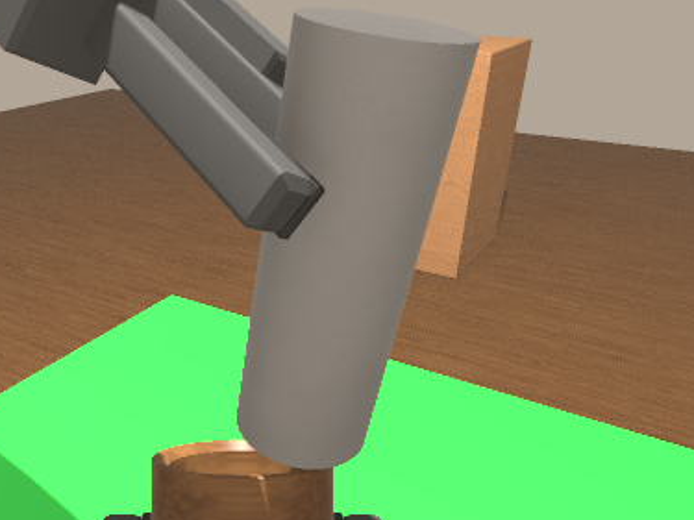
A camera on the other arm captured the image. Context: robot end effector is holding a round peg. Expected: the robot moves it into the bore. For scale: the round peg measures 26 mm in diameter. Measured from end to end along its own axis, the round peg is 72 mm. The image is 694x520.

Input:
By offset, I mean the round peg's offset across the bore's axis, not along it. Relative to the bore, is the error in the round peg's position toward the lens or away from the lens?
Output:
Toward the lens
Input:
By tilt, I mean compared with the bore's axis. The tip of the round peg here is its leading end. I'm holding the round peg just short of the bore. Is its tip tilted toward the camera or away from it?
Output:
Away from the camera.
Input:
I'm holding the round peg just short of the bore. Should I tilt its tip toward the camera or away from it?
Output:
Toward the camera.
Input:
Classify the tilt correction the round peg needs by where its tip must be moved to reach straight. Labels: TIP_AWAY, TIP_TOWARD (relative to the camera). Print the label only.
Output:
TIP_TOWARD
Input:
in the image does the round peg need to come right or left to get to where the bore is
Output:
left
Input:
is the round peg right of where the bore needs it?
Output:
yes
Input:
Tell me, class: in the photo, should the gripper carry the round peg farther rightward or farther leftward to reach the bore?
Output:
It should carry it farther leftward.
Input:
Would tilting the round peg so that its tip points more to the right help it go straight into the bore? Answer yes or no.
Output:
yes
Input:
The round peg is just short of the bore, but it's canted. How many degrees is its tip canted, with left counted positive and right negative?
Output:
+8°
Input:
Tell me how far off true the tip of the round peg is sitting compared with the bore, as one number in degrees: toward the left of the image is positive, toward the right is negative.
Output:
8°
